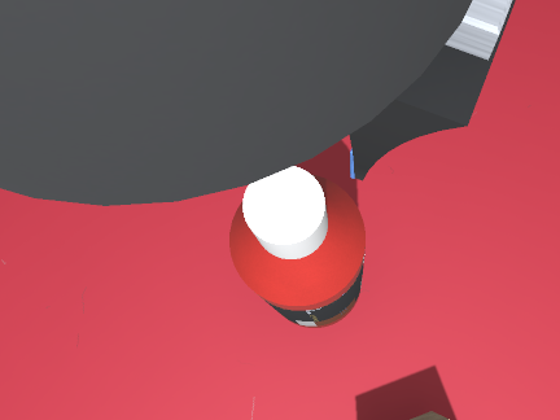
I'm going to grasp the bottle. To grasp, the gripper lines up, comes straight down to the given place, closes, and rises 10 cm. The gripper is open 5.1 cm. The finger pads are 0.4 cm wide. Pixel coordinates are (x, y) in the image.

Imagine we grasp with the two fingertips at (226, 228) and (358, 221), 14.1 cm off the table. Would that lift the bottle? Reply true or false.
true
